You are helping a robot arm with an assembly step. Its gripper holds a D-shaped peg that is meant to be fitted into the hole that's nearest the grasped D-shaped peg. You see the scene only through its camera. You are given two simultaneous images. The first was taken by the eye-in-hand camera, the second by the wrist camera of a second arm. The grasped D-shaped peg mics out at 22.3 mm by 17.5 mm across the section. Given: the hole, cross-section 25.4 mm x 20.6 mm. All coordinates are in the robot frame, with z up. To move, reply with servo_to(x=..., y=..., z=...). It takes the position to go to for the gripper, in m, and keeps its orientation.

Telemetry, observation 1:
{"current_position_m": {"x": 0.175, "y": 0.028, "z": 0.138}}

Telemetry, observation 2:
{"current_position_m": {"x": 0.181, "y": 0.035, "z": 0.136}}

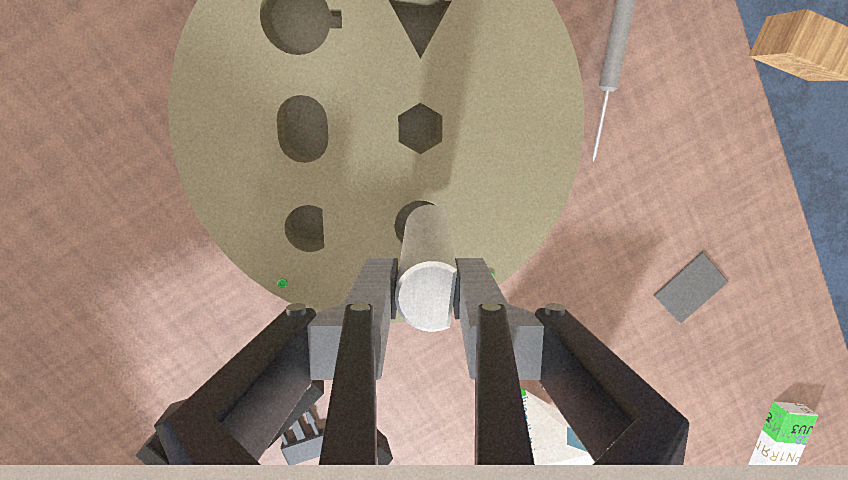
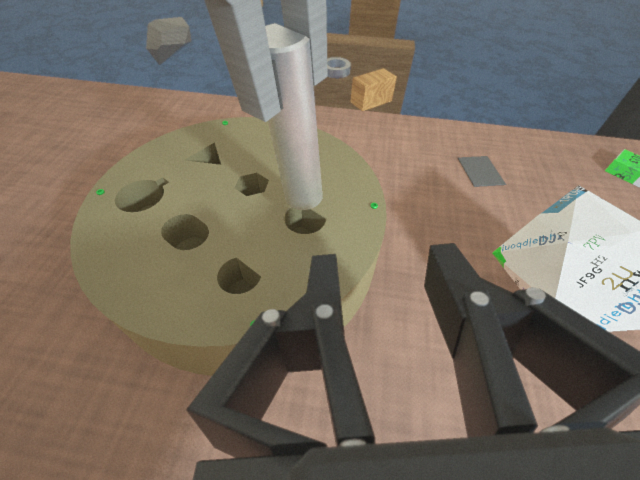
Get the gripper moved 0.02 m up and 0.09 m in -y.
servo_to(x=0.181, y=-0.055, z=0.156)
